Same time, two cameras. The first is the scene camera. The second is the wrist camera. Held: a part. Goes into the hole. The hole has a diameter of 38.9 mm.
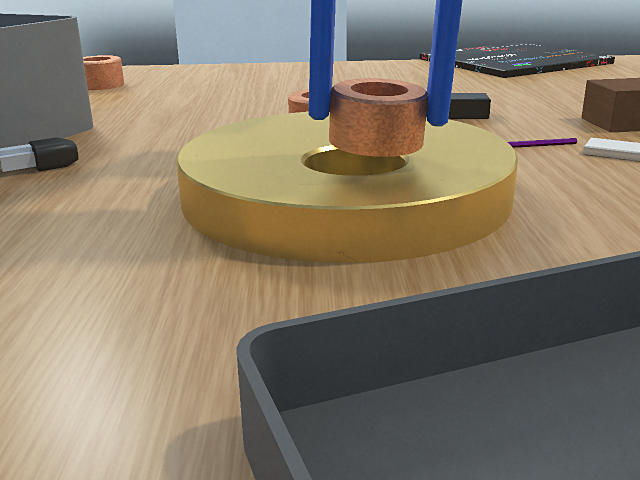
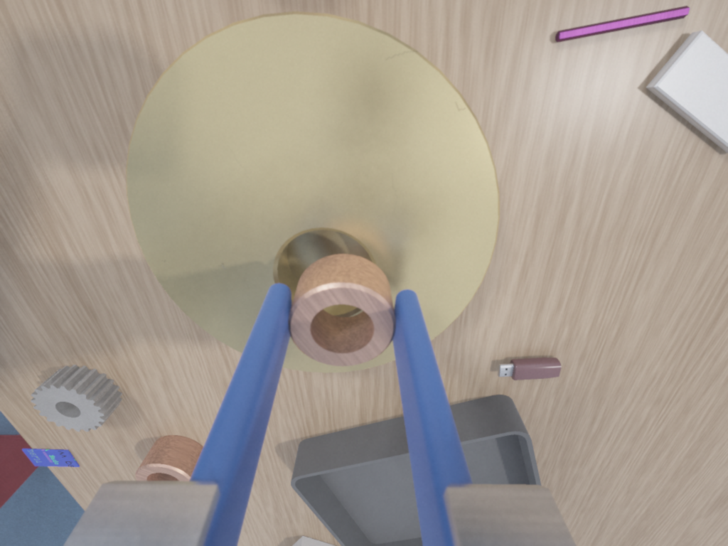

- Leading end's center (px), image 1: (375, 140)
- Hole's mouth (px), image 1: (354, 158)
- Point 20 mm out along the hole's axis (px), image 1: (355, 106)
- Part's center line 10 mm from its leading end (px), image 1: (377, 114)
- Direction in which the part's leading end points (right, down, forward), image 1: [-0.03, 0.89, 0.45]
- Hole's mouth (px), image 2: (325, 277)
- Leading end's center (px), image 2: (344, 295)
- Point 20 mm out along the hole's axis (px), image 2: (318, 306)
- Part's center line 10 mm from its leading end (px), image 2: (343, 311)
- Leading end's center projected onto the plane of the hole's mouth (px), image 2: (345, 285)
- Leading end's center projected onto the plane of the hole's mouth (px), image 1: (375, 160)

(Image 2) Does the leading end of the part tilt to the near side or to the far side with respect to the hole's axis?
Near side

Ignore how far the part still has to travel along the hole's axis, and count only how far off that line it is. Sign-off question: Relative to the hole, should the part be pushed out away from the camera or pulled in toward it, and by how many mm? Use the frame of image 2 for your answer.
In toward the camera, 1.7 mm

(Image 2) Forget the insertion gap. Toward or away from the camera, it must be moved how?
Toward the camera

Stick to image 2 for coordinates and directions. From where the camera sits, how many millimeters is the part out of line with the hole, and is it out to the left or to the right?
8.3 mm, to the right

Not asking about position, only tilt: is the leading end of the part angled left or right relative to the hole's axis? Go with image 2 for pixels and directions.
Left

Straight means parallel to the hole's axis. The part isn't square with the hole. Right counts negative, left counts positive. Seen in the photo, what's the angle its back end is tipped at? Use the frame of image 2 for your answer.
-3.2°
